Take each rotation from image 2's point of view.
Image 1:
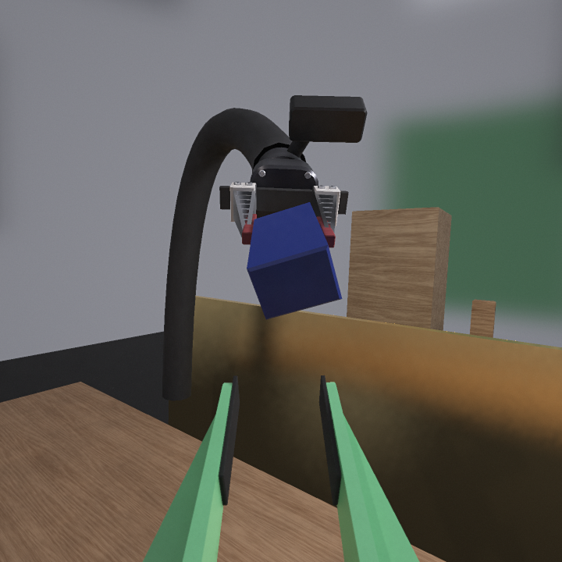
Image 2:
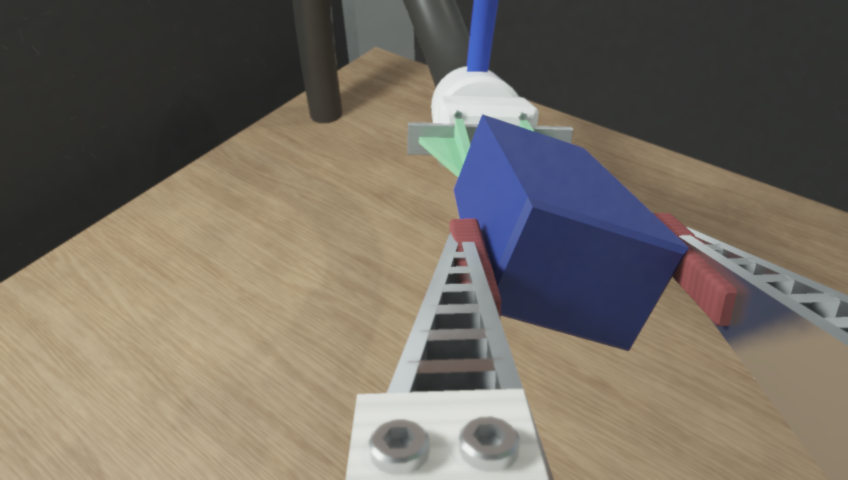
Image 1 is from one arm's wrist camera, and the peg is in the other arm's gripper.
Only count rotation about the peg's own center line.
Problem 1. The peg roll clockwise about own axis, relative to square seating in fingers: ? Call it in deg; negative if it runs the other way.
20
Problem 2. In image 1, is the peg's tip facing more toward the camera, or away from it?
Toward
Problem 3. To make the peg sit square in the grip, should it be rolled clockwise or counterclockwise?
Counterclockwise
